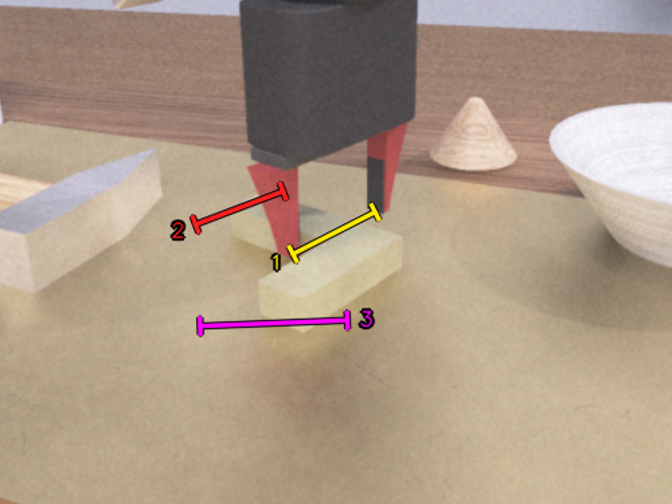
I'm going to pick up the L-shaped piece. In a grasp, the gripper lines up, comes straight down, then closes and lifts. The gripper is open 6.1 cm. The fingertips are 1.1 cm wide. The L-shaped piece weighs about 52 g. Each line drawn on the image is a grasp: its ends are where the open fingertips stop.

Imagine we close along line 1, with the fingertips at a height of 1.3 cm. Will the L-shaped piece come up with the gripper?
Yes.
